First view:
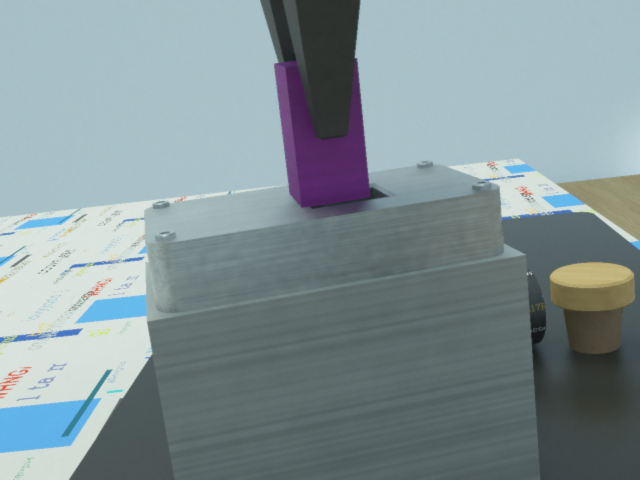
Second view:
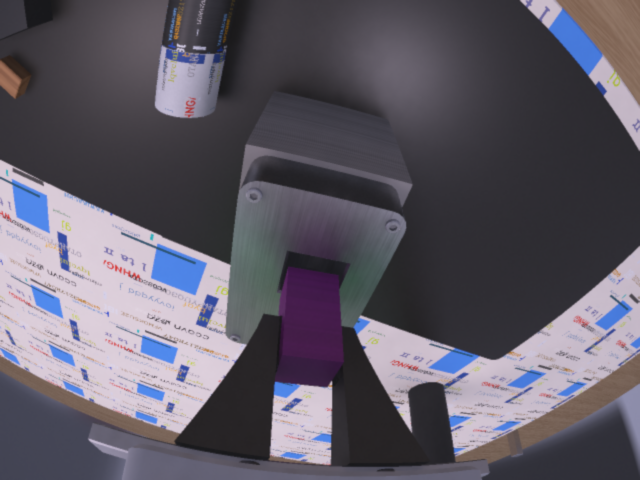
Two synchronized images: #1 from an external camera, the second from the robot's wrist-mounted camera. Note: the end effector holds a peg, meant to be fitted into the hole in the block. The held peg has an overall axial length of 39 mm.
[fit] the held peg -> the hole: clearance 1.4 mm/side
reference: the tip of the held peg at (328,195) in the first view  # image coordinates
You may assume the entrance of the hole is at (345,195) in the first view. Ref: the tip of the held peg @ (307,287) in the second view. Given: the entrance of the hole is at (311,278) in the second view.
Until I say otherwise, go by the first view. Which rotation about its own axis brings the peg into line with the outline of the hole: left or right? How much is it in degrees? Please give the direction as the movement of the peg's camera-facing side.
0 deg

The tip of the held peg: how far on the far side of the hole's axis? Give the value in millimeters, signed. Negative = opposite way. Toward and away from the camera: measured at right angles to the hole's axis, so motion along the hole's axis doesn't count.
-1

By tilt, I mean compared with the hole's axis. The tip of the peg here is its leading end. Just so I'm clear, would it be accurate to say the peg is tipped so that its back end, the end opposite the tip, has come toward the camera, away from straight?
Yes

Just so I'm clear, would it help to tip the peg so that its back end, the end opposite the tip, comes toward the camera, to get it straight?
No

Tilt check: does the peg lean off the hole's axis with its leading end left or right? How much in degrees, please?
Left, 1 deg
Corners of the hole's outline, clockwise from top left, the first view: (300,195), (372,183), (393,195), (315,207)
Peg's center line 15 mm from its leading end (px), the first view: (323,145)
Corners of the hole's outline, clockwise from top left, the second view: (289,252), (347,264), (331,301), (279,291)
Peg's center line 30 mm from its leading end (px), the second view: (306,349)
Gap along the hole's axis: 1 mm
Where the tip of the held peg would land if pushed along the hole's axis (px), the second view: (308,286)
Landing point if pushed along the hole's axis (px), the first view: (328,197)

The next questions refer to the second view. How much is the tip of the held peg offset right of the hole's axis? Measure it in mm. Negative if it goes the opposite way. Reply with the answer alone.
-1

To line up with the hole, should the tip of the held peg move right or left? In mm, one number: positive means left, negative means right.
-1

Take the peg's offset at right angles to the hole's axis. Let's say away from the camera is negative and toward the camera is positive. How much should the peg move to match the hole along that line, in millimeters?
+5 mm

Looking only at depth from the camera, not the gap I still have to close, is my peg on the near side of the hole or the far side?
It's on the far side.
